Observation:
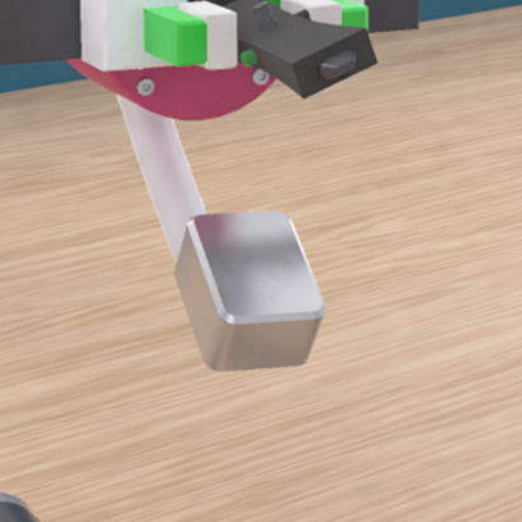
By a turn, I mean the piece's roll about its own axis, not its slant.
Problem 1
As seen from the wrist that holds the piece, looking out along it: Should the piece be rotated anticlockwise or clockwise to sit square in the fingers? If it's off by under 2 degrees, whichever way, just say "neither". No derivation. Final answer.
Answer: anticlockwise
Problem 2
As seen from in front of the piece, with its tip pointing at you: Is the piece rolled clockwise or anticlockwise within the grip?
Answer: anticlockwise
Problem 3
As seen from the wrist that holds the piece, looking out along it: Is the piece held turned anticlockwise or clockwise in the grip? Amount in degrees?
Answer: 20.0 degrees clockwise
